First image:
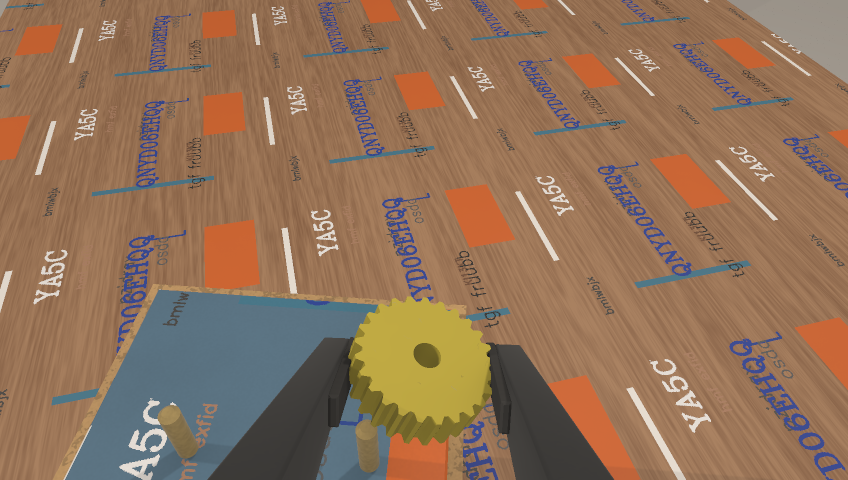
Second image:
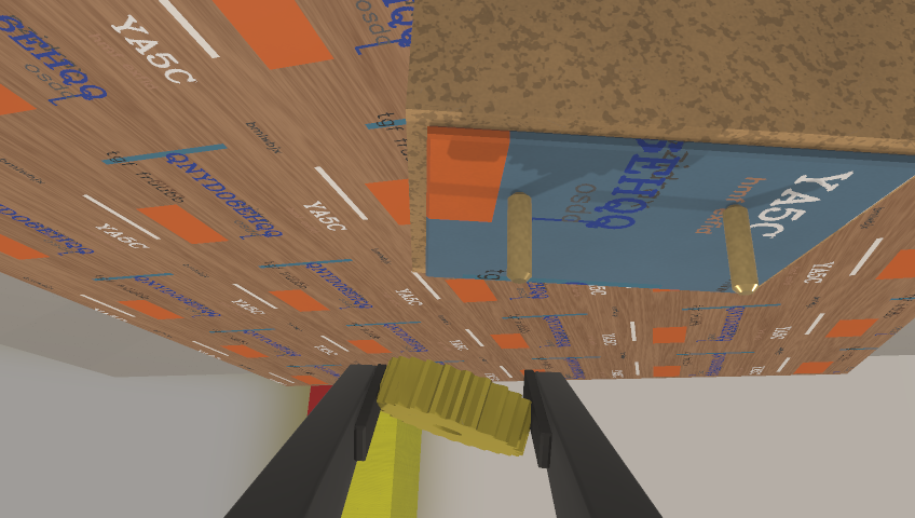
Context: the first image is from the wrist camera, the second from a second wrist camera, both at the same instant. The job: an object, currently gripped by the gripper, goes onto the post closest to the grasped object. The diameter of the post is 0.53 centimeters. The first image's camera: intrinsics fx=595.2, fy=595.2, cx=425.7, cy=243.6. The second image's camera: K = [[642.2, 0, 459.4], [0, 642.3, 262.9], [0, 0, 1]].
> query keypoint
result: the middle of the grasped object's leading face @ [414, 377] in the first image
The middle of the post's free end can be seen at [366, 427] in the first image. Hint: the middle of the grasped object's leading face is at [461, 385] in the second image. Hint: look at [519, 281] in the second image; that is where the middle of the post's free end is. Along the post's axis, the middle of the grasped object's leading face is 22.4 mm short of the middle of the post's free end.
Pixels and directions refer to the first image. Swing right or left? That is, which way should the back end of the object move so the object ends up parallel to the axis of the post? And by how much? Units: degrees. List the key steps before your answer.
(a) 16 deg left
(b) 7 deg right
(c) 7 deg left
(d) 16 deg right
Leading end at [414, 377]
10 mm back along its center line: [429, 352]
If it were straight, that would be at [415, 350]
The difference has a component of 13.7 px right
At about 4.95 px/mm, that's 13.7 / 4.95 = 2.8 mm
Its back end leans asin(2.8 / 10) = 16° that way, so its leading end points left
=> a
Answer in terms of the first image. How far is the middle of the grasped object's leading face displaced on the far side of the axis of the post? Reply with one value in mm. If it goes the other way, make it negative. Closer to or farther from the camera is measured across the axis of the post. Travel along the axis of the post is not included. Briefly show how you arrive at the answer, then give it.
The first image: leading end at [414, 377], post at [366, 427]
The second image: leading end at [461, 385], post at [519, 281]
Let g be the gap along the axis, d the offset away from the first image's camera, and s the offset to the right in the first image
s ≈ 11.3 mm
In the first image it looks 8.8 mm out along the axis: 0.47 g + 0.88 d - 0.07 s = 8.8
In the second image it looks 20.6 mm out along the axis: 0.94 g + 0.35 d = 20.6
Solving: g = 22.3 mm, d = -1.0 mm
=> -1.0
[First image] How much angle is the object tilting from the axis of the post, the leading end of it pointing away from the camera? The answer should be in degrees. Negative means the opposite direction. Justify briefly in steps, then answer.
Leading end at [414, 377]
10 mm back along its center line: [429, 352]
If it were straight, that would be at [415, 350]
The difference has a component of 0.9 px closer to the camera
At about 4.16 px/mm, that's 0.9 / 4.16 = 0.2 mm
Its back end leans asin(0.2 / 10) = 1° that way, so its leading end points farther from the camera
=> 1
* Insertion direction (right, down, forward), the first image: [-0.03, 0.70, 0.71]
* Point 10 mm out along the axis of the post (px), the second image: [519, 327]
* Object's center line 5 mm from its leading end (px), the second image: [453, 410]
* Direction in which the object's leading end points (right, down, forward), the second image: [0.31, -0.88, 0.36]
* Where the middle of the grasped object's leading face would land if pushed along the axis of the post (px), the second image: [465, 279]
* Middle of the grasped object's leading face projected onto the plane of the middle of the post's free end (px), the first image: [413, 428]
